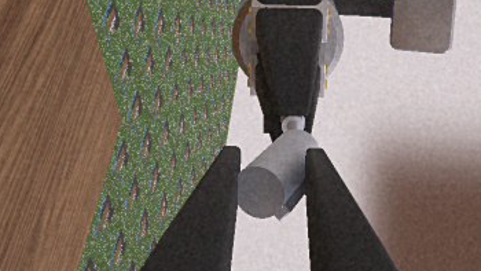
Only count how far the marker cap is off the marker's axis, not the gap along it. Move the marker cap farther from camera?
Yes

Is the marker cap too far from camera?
No

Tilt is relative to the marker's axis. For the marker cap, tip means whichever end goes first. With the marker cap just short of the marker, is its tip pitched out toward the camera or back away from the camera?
Back away from the camera

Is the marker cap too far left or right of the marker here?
right

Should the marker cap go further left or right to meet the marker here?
left

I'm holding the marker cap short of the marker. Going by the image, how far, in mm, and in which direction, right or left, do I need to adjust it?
1 mm, left

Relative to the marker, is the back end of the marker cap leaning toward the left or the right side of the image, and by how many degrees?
Toward the left side, 18 degrees

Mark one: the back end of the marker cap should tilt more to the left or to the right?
right

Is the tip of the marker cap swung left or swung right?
It's swung right.
